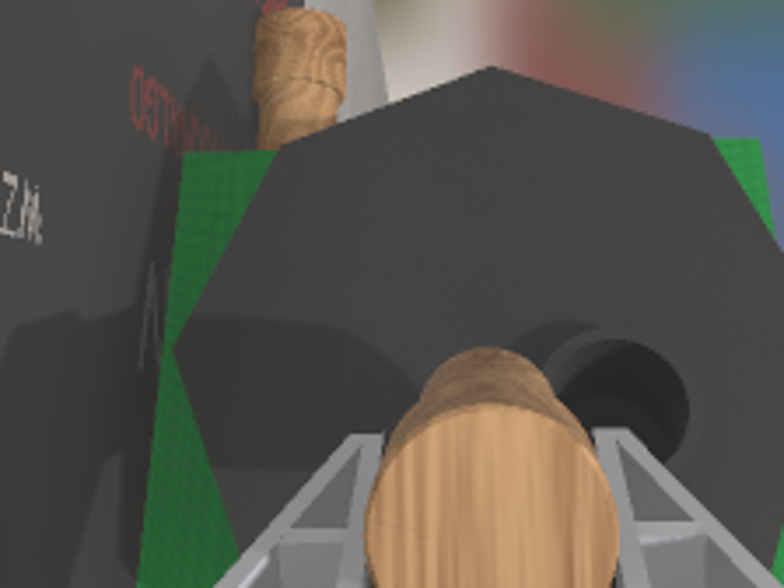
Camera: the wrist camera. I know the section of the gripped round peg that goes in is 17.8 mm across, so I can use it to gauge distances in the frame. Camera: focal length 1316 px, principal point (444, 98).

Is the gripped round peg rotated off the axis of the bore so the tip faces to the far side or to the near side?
Far side
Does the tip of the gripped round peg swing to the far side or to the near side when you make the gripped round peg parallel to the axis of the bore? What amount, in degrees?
28° to the near side
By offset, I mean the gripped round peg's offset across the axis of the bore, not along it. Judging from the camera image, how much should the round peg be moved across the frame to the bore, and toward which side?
16.6 mm toward the right
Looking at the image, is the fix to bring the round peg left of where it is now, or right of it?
The fix is to bring it right.
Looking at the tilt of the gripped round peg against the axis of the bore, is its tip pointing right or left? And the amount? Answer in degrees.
4° left
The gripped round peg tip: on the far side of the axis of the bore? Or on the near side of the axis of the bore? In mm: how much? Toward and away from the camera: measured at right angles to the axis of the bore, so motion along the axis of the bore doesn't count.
5.8 mm to the near side
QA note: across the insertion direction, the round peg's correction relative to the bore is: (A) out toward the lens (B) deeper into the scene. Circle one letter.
B
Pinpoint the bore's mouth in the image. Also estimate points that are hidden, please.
(617, 406)
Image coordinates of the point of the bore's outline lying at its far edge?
(623, 339)
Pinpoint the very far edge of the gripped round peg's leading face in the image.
(495, 361)
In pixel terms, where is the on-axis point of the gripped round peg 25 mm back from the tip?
(488, 456)
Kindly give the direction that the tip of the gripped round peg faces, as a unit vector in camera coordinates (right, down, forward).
[0.03, 0.07, 1.00]
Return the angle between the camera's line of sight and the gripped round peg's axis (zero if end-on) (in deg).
10
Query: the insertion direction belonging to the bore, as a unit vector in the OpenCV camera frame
[0.04, 0.53, 0.85]
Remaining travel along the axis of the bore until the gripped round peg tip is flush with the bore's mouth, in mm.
6.5 mm
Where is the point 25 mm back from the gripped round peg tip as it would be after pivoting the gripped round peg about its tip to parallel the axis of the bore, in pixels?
(485, 343)
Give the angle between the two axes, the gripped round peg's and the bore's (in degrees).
28
